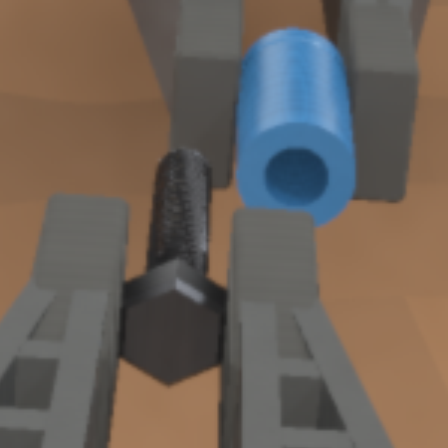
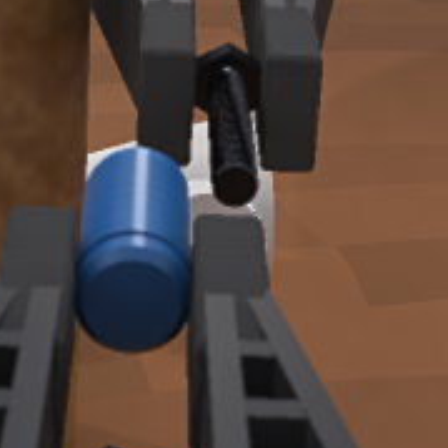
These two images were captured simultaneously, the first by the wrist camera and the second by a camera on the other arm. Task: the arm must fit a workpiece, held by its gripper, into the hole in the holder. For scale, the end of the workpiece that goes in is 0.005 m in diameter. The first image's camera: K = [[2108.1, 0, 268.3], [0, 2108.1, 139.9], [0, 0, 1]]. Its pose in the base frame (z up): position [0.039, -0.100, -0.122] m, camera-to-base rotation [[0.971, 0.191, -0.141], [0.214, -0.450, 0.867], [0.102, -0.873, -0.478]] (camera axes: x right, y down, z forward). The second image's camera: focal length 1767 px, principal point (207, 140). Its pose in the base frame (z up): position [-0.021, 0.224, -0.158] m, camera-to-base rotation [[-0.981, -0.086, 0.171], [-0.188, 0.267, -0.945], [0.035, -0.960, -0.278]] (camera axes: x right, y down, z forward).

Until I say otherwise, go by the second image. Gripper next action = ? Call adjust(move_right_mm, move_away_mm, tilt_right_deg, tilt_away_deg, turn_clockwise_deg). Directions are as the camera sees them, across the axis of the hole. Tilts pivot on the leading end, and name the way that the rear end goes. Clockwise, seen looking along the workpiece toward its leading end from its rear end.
adjust(-9.9, -0.1, 0, 2, 0)
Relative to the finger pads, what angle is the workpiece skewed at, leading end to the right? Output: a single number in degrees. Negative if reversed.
0.0
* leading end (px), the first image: (184, 173)
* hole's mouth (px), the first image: (296, 177)
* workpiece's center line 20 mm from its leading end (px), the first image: (176, 272)
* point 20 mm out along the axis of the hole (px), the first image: (300, 282)
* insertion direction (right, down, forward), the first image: [0.00, -0.40, 0.92]
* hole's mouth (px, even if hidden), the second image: (137, 196)
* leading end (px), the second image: (234, 186)
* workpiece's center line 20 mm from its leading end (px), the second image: (229, 111)
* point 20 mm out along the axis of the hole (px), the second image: (140, 125)
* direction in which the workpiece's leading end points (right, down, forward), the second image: [0.02, 0.39, -0.92]
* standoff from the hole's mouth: 2.3 mm
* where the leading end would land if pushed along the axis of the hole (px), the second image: (235, 195)
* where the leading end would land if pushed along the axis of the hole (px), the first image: (184, 162)
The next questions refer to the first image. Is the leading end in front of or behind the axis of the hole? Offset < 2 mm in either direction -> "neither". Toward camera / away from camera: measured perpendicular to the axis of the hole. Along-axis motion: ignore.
neither
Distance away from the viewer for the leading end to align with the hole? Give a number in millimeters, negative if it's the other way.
1.2
